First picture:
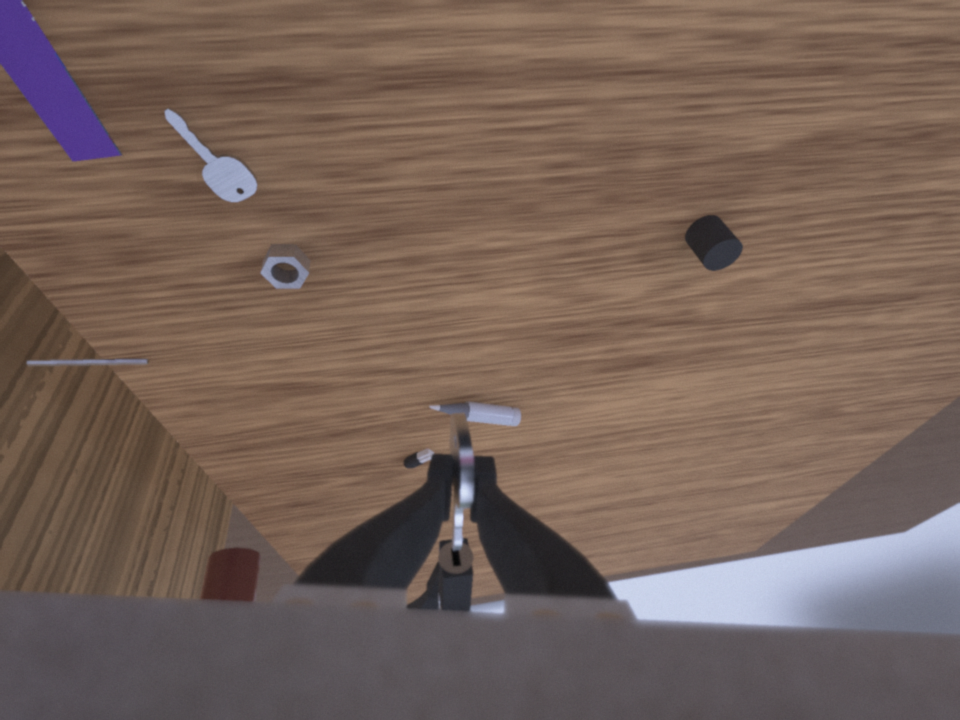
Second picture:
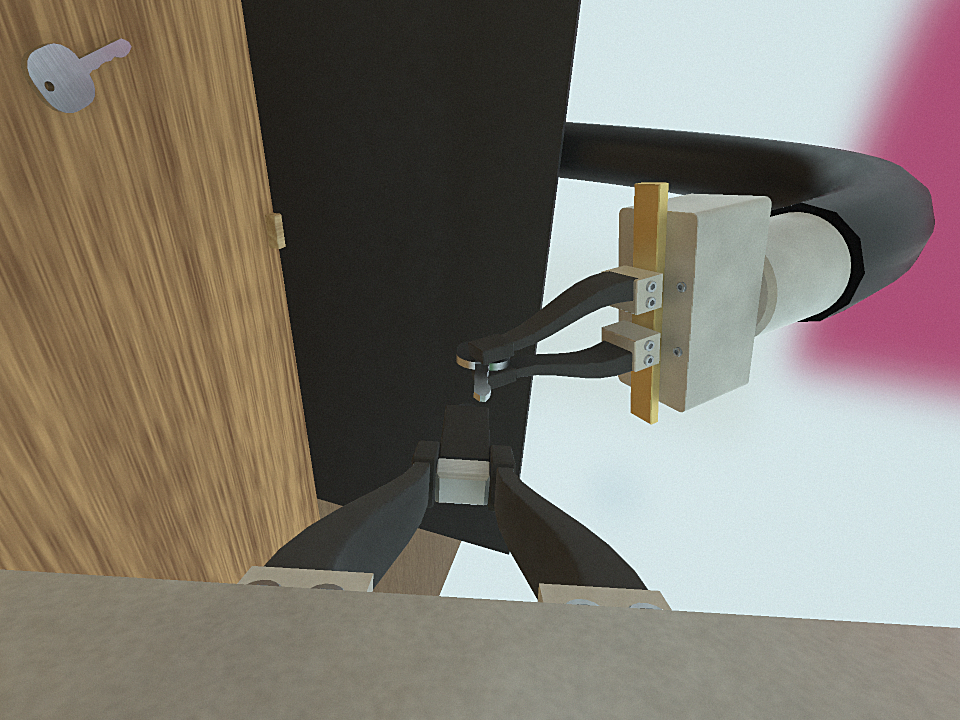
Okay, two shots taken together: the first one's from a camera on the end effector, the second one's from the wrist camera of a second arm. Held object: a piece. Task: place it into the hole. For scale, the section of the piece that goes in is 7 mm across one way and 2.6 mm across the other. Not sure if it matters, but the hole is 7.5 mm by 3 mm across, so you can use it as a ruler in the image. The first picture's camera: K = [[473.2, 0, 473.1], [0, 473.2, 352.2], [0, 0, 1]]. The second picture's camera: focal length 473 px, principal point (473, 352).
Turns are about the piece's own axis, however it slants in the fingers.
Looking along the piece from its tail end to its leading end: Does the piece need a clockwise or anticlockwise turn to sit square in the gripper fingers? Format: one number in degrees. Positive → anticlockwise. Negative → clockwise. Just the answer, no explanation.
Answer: -10

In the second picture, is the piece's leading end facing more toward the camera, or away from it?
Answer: toward

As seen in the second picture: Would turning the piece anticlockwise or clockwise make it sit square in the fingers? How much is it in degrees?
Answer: 10° anticlockwise

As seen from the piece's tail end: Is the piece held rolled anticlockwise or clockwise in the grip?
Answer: anticlockwise
